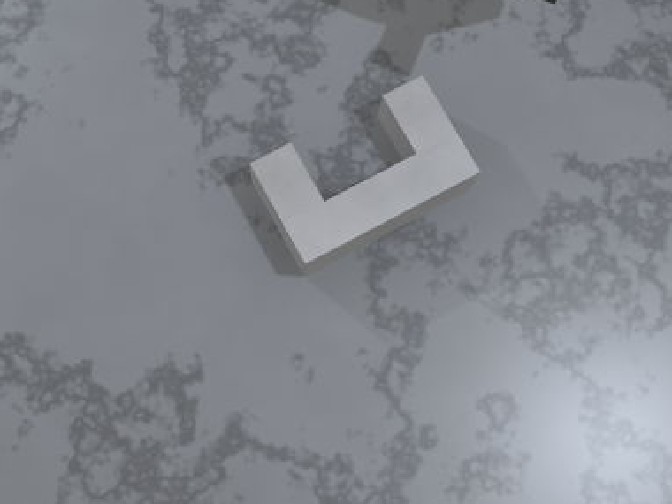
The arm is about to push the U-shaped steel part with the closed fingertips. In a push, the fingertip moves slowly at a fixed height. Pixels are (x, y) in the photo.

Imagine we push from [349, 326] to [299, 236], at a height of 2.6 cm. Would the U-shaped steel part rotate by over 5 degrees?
Yes
